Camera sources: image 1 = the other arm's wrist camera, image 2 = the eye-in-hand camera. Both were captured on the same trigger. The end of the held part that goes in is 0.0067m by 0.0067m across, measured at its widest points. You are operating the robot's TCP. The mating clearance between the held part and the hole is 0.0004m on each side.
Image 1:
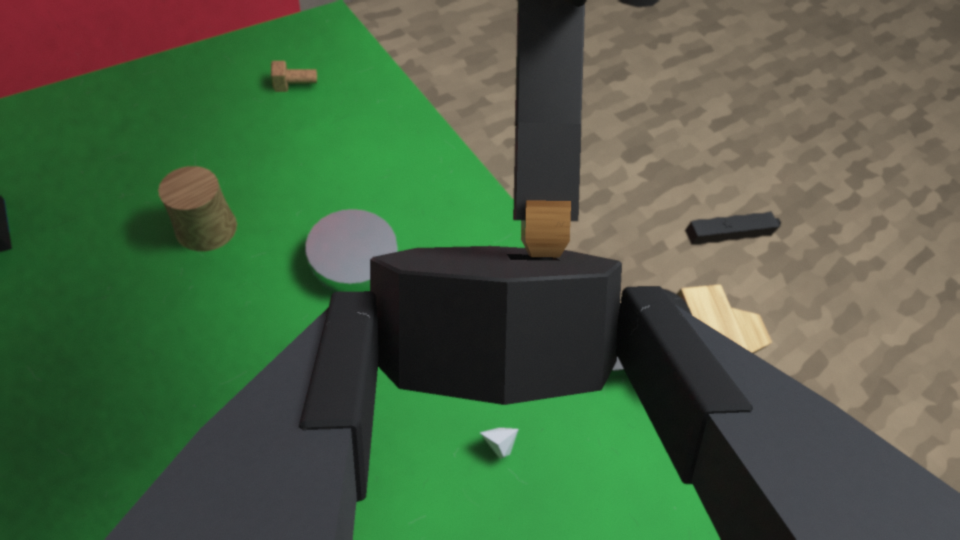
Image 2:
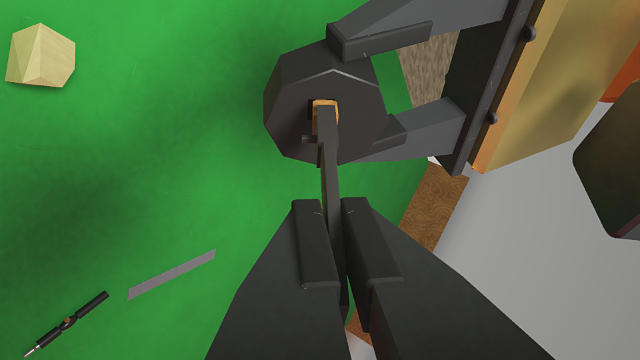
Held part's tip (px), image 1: x=543, y=256
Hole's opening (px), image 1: x=532, y=257
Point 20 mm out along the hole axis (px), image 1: x=536, y=127
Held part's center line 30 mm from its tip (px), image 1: x=549, y=59
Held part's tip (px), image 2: x=323, y=105
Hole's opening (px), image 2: x=320, y=109
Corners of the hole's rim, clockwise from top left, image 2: x=308, y=99, x=334, y=99, x=332, y=119, x=307, y=119
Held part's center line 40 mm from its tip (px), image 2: x=331, y=219
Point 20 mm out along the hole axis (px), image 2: x=328, y=159
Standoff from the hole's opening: 0.3 mm
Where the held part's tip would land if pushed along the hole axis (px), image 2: x=323, y=105
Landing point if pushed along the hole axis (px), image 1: x=543, y=258
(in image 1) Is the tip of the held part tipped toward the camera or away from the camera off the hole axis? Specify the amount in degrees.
Toward, 3 degrees
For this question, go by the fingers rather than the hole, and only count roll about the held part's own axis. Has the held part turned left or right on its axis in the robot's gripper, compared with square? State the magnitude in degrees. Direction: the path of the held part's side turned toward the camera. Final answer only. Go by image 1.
0 degrees
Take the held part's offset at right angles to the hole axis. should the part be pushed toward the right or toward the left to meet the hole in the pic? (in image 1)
toward the left
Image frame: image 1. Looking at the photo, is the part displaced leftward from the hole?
No
